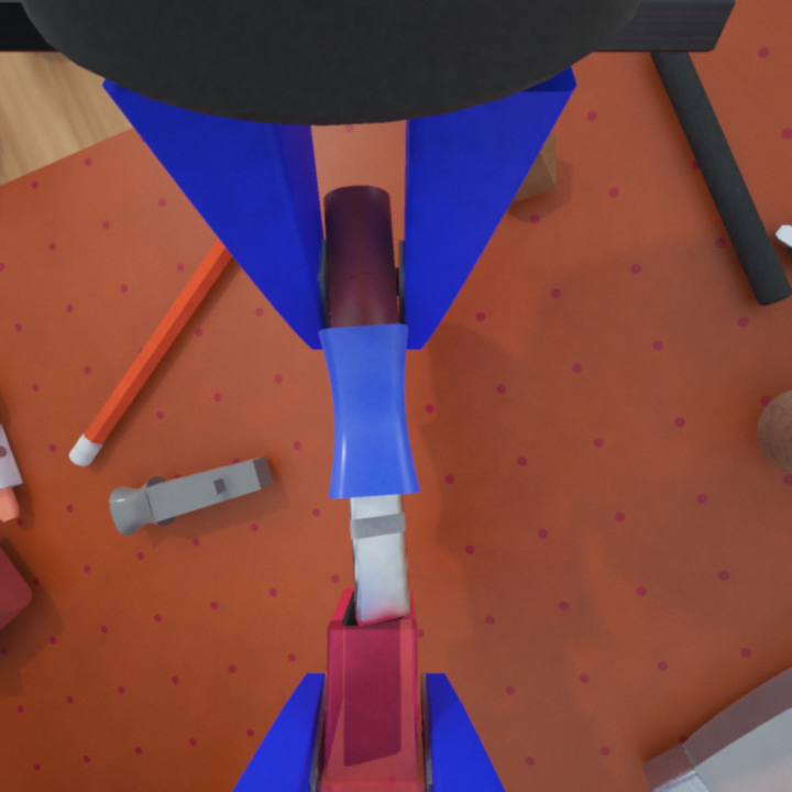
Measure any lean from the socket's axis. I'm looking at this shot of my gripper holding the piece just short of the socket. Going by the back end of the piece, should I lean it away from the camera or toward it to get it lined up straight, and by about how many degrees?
Away from the camera, 3.2°
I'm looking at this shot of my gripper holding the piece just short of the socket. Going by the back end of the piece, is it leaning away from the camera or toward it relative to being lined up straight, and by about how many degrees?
Toward the camera, 3.2°
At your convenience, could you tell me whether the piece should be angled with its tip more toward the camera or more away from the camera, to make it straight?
Toward
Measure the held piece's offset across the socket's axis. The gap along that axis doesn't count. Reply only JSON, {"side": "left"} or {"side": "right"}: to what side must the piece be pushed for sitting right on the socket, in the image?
{"side": "left"}
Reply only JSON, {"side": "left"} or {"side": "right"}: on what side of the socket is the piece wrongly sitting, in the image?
{"side": "right"}
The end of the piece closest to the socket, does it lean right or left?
It leans right.
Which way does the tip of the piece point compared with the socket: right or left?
Right
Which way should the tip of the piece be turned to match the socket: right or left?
Left
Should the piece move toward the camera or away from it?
away
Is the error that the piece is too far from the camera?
No
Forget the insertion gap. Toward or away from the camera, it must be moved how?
Away from the camera
